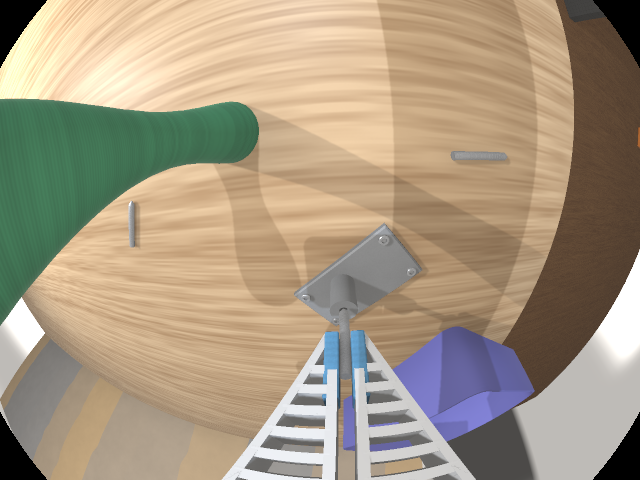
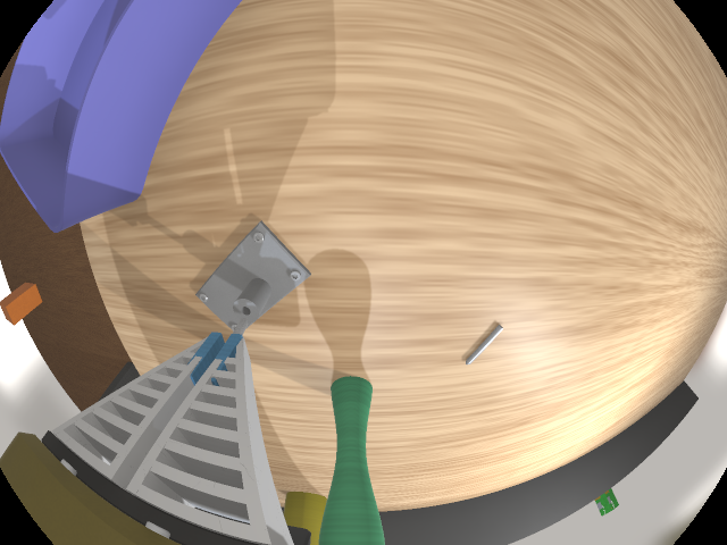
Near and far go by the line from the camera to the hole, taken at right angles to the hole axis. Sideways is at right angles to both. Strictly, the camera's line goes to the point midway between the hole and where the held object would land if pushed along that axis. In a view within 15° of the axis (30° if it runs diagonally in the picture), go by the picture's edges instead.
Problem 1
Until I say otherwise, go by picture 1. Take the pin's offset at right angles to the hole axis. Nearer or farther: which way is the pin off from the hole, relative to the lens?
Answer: Nearer
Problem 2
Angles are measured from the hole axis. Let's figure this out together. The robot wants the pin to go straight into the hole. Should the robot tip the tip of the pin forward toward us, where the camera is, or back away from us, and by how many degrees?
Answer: Forward toward us, 3 degrees.
